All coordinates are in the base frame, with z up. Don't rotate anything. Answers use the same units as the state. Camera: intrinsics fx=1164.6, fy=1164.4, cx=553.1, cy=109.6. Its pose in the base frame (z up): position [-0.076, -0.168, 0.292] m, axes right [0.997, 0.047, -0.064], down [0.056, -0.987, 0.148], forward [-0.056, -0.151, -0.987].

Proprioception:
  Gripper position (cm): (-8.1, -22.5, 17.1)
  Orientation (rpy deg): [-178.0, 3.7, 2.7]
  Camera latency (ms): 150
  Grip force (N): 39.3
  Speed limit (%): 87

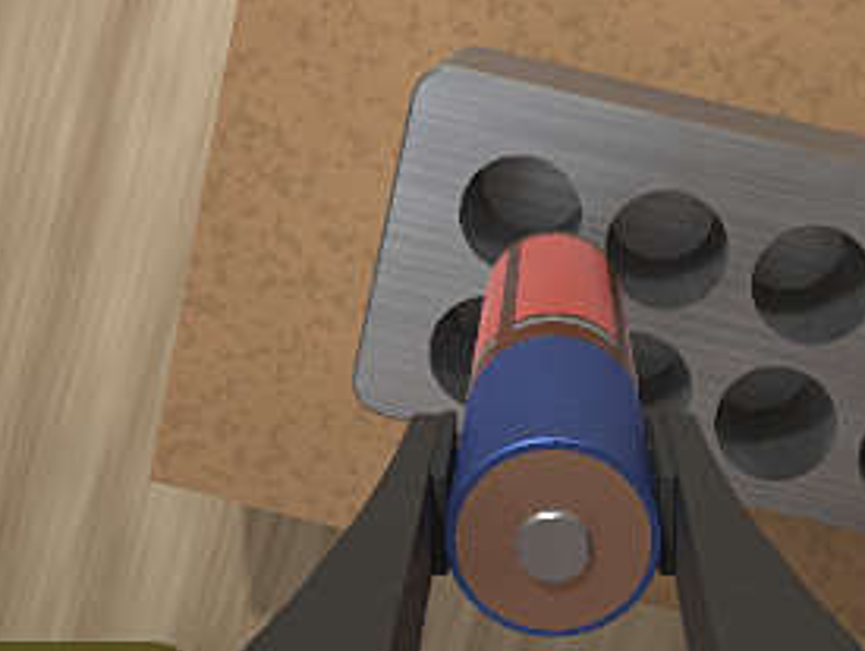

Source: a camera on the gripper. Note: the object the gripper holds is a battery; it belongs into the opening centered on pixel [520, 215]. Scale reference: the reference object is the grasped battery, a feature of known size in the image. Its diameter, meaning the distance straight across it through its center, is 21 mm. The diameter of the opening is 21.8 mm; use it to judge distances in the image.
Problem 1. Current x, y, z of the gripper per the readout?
(-8.1, -22.5, 17.1)
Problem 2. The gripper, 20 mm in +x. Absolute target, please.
(-6.1, -22.5, 17.1)
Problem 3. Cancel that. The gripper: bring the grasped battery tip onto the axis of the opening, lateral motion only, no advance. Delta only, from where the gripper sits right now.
(-0.8, 0.6, 0.0)
